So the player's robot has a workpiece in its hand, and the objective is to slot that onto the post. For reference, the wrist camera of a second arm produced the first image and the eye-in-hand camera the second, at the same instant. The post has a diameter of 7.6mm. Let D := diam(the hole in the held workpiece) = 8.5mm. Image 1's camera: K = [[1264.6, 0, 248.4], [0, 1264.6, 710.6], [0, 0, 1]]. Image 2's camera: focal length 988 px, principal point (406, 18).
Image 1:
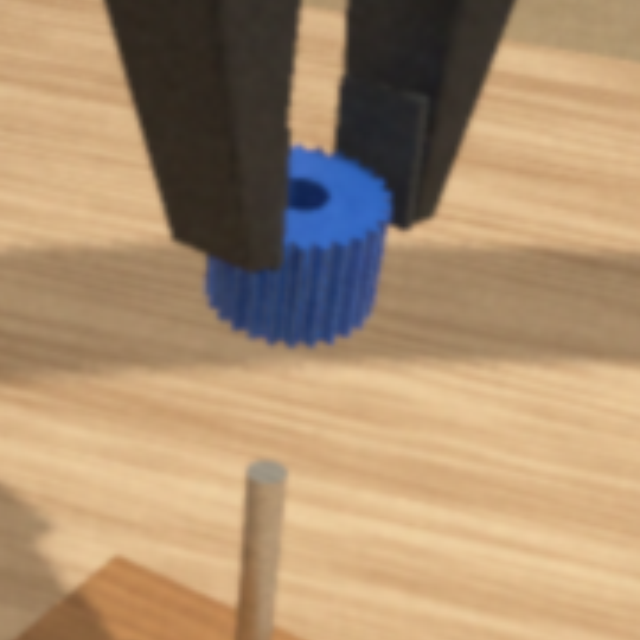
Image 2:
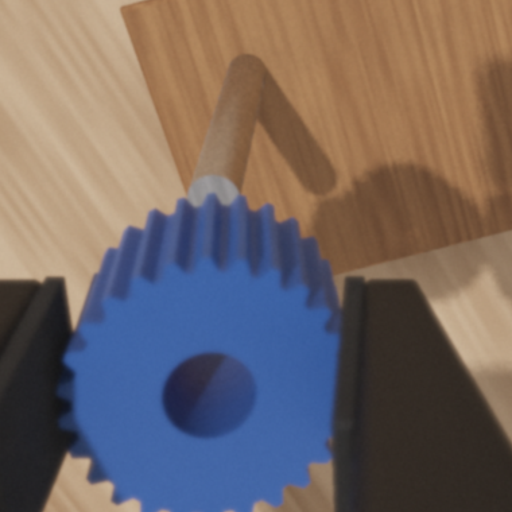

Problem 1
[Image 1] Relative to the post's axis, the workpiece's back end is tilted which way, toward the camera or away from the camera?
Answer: toward

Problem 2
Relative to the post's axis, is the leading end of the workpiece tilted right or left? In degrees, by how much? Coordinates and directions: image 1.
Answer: left, 1°

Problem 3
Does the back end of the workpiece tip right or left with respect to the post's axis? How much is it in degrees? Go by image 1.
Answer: right, 1°

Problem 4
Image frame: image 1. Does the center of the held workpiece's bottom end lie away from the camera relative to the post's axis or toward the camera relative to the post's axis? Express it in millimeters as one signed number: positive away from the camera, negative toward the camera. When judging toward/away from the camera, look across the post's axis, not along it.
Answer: -8.4

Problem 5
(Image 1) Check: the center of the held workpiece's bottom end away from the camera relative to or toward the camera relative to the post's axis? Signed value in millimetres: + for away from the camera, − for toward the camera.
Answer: -8.4

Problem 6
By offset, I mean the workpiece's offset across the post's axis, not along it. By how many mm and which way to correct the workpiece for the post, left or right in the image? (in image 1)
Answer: 1.3 mm left

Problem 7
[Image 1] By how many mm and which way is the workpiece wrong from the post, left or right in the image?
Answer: 1.3 mm right
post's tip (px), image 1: (267, 471)
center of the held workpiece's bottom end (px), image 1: (289, 293)
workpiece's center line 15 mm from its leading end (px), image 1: (299, 206)
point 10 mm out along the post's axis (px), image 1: (270, 423)
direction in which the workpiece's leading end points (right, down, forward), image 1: [-0.07, 0.58, 0.81]
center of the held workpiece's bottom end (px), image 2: (214, 310)
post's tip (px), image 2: (213, 198)
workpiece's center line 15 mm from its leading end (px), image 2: (210, 384)
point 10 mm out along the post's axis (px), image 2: (204, 233)
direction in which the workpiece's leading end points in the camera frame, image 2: [-0.16, -0.17, 0.97]
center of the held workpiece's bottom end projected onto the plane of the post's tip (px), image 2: (247, 156)
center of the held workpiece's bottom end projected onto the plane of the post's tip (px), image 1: (271, 498)

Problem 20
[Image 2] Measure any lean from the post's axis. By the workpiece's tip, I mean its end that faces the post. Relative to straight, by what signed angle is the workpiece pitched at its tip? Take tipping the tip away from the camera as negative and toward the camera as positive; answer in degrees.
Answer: -9°
